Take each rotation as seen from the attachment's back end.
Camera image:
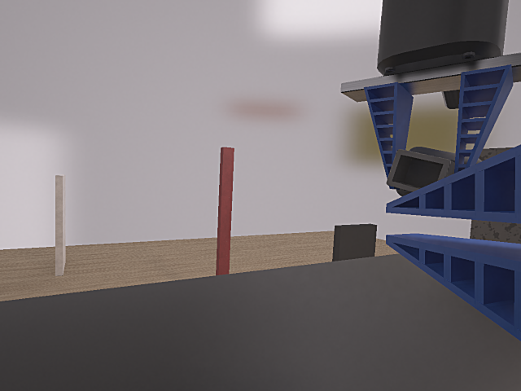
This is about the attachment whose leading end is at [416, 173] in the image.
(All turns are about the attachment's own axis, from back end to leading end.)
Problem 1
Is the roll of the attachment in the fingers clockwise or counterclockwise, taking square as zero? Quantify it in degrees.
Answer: 13° counterclockwise

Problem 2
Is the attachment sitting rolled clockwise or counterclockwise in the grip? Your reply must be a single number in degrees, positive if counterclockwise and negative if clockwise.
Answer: +13
